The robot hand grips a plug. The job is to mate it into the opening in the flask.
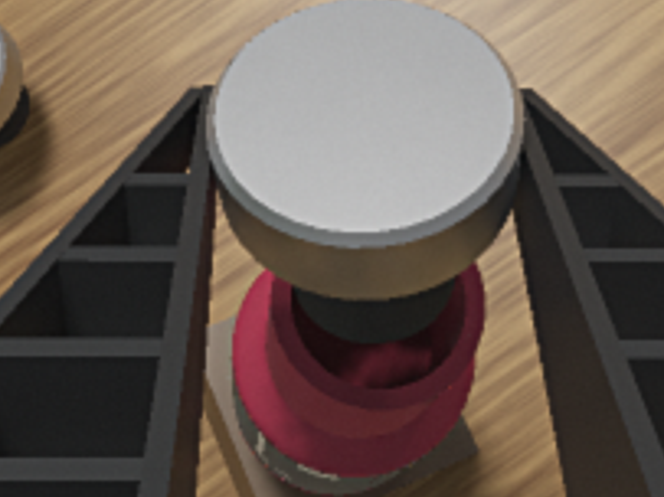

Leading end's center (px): [373, 270]
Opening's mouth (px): [378, 300]
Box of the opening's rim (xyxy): [290, 215, 465, 389]
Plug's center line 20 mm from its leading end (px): [367, 170]
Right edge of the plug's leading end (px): [454, 266]
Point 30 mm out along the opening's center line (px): [409, 237]
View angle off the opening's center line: 14°

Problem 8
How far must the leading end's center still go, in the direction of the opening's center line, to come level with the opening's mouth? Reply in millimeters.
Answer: Hard to tell when looking along the axis: roughly 10 to 26 mm. A side view would help.
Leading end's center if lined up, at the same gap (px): [390, 276]
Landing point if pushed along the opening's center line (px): [362, 295]

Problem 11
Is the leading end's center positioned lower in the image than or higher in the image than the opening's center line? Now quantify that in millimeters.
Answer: Higher, 1 mm

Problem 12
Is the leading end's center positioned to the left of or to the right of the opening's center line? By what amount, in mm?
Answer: Left, 2 mm

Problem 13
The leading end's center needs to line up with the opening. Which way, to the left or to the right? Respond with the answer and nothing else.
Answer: Right

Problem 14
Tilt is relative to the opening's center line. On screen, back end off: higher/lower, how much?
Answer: Higher, 17°

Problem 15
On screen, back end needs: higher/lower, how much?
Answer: Lower, 17°

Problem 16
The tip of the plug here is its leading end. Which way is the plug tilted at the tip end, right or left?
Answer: Right

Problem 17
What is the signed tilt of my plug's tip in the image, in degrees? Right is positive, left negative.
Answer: 7°
